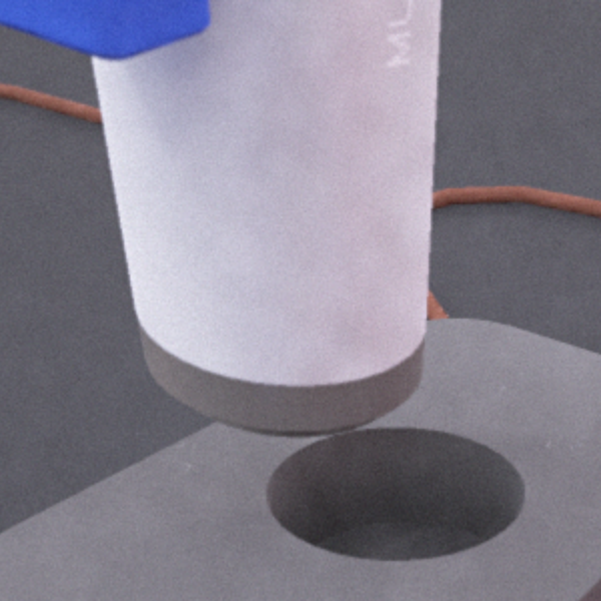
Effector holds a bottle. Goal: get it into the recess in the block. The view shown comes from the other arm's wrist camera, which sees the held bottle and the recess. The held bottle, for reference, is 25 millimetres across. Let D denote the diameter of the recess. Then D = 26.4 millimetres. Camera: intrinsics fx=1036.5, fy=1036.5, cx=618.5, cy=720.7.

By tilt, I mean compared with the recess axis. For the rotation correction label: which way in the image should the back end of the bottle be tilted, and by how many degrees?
Left, 4°
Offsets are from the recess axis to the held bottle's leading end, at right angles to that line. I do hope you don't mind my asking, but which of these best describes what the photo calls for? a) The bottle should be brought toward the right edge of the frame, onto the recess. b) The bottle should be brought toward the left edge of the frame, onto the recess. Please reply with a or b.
a
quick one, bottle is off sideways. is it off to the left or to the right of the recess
to the left
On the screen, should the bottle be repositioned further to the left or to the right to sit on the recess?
It should be repositioned further to the right.
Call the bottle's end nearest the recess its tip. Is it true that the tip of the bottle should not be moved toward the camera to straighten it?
No
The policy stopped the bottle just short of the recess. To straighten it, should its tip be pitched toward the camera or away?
Its tip should be pitched toward the camera.
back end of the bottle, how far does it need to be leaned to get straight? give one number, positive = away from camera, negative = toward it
+6°
